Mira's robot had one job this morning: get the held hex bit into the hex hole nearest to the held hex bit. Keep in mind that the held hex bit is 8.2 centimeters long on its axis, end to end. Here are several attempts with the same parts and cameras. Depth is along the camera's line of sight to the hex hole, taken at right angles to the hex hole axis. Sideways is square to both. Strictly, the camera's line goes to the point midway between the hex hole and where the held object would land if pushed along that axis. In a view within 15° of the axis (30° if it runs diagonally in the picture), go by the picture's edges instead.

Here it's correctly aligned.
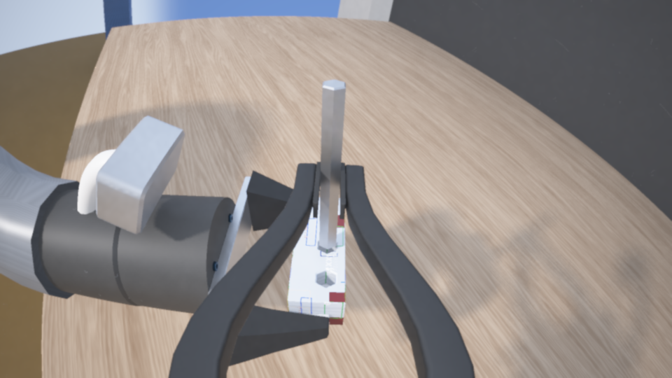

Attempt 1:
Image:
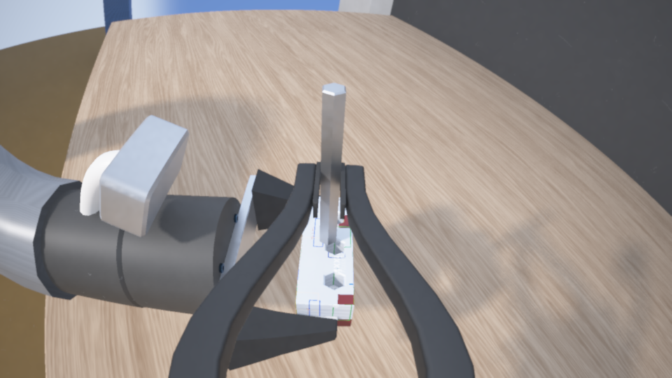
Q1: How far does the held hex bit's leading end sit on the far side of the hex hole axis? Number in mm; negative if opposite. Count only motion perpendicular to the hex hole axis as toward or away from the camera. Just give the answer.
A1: 4.4

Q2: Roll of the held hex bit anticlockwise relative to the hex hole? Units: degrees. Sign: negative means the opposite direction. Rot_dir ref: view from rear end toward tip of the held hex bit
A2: 2

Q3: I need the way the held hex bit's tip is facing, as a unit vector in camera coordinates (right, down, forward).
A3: [-0.04, 0.73, 0.68]

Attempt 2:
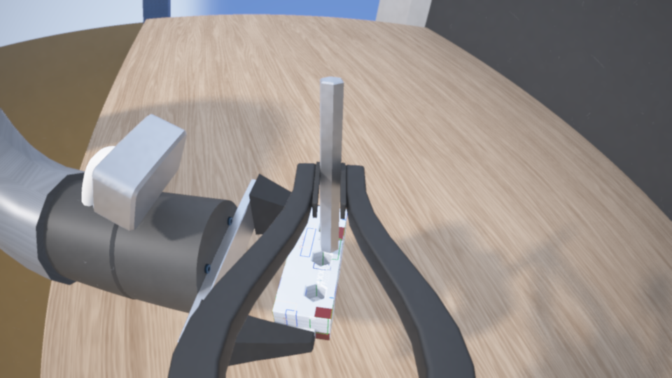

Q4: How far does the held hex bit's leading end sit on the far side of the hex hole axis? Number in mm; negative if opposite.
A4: 4.2

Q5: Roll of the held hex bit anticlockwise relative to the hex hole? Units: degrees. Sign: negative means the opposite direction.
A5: 15

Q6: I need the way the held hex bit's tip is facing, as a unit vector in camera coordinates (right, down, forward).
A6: [-0.02, 0.83, 0.55]

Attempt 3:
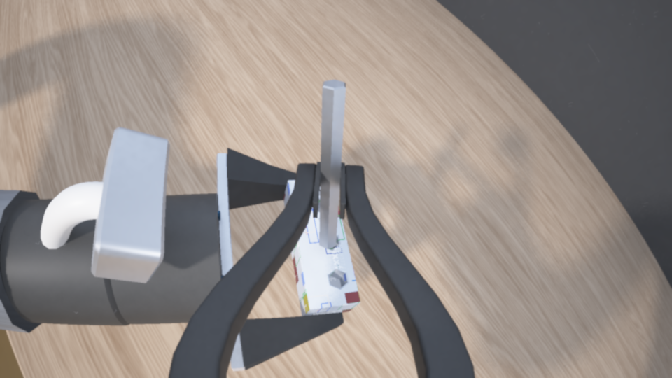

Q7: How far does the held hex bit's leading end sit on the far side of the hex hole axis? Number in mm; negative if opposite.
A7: -3.1

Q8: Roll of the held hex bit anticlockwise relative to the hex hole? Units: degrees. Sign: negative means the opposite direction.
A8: -15

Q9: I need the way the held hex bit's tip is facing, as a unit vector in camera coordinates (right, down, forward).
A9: [-0.04, 0.78, 0.62]

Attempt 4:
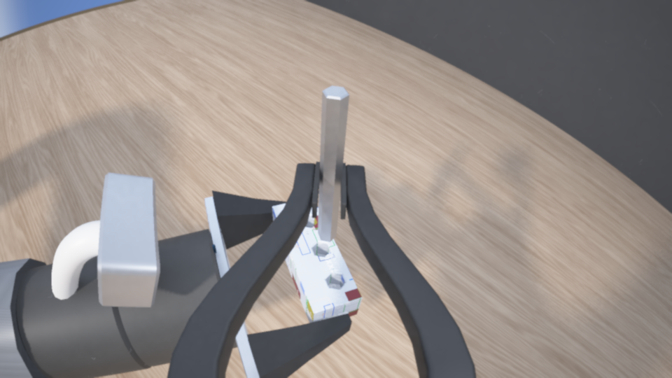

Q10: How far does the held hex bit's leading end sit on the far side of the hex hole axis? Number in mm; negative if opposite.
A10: 1.0

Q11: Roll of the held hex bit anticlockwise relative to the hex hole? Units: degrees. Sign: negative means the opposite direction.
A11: -2

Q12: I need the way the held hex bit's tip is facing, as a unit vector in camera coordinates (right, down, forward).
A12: [-0.05, 0.70, 0.72]

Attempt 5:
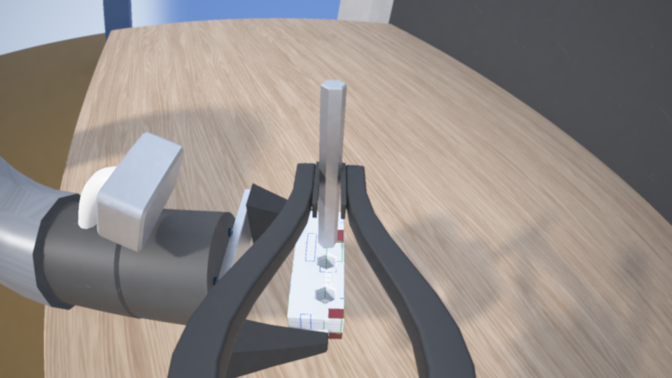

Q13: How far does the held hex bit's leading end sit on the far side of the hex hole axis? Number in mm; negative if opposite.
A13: 4.4

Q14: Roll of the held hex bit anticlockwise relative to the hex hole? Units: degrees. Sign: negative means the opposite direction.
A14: -20

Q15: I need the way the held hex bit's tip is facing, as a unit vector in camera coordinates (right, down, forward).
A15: [-0.04, 0.78, 0.62]

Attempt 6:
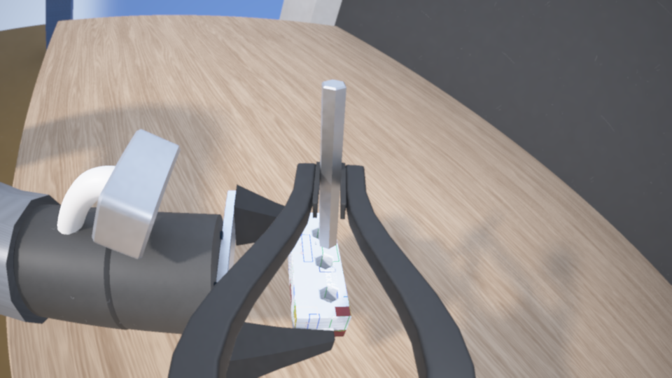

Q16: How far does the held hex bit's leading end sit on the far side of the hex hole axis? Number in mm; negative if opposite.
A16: 1.6

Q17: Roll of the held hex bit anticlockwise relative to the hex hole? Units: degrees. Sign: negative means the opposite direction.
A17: 0

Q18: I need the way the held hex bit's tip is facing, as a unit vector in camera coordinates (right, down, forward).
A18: [-0.04, 0.78, 0.62]

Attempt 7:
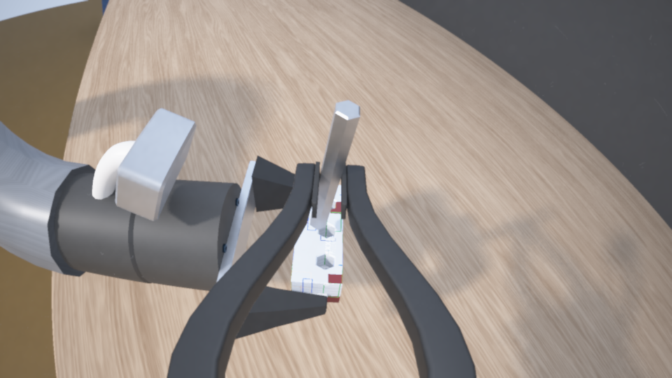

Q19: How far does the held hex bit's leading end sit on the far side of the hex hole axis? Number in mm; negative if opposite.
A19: -3.8

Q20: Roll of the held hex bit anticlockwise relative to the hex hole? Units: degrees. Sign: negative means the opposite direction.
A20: 0

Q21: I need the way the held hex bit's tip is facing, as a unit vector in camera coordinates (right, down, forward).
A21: [-0.16, 0.54, 0.83]
